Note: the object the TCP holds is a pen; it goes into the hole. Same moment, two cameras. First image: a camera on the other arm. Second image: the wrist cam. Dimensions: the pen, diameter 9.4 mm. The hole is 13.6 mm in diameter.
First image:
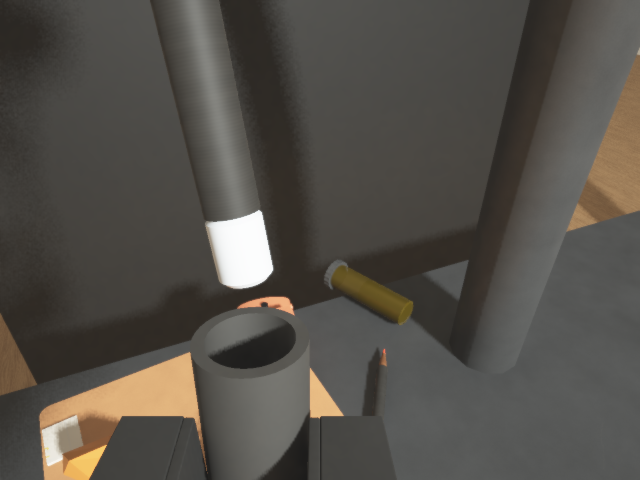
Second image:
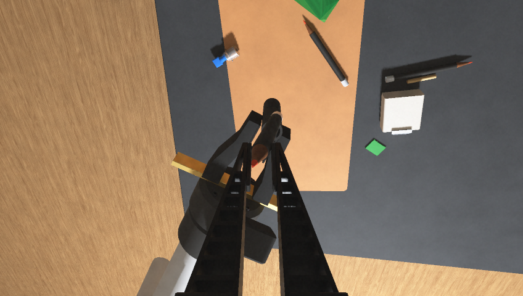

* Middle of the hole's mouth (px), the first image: (250, 338)
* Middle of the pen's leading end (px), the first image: (247, 278)
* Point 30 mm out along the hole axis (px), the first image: (235, 136)
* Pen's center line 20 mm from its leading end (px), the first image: (221, 165)
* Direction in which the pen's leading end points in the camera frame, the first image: [0.15, 0.93, 0.34]
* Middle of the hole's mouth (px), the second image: (271, 131)
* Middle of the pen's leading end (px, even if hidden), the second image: (277, 117)
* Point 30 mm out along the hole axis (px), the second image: (271, 145)
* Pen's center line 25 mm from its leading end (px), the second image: (274, 123)
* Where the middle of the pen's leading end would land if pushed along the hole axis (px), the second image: (276, 116)
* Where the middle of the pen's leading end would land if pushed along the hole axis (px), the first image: (248, 292)
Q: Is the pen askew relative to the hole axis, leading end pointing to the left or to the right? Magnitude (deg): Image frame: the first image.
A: 8° right
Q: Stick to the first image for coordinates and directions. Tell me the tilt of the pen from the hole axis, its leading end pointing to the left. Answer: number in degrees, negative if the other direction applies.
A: -8
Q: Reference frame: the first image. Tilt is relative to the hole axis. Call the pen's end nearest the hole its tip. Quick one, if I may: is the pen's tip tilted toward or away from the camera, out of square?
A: Toward
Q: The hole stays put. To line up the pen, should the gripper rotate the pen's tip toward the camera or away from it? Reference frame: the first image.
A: Rotate the tip 6° away from the camera.
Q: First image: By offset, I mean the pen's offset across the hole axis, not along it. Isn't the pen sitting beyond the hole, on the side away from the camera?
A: Yes
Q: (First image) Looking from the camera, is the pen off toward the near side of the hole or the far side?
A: Far side
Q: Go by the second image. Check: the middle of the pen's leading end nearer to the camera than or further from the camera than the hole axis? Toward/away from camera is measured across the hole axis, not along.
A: Nearer
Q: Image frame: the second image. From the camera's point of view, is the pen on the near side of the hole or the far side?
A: The near side.
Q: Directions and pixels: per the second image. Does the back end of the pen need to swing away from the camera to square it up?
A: Yes
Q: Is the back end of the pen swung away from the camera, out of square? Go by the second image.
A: No
